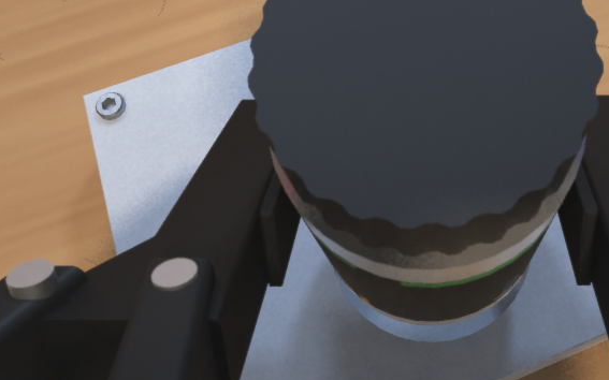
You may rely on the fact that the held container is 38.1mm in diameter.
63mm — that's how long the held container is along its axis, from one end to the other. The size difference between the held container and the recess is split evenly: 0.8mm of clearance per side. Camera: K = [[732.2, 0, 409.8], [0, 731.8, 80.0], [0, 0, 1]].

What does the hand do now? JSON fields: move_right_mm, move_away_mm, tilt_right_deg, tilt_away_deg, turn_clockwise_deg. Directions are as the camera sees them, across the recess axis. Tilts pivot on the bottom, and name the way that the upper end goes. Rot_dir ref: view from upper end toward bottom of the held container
{"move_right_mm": 0.2, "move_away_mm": 0.2, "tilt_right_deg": 1, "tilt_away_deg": 2, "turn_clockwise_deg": 0}

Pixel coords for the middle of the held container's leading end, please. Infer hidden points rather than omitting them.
(430, 216)

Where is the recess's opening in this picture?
(430, 236)

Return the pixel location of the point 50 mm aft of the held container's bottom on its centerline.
(425, 105)

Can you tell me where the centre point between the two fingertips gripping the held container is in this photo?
(428, 129)

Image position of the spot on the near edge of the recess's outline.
(428, 341)

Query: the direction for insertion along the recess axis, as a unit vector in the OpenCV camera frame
[0.02, 0.47, 0.88]

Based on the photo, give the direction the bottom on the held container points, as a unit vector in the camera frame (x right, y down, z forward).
[0.03, 0.43, 0.90]

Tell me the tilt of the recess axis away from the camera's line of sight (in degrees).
16°

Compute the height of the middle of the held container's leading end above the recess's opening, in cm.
1.3 cm

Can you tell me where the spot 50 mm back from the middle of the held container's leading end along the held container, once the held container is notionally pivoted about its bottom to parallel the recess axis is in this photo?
(432, 91)

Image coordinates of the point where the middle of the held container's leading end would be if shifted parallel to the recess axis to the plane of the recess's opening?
(429, 236)

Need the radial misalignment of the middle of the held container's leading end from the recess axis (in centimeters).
0.0 cm
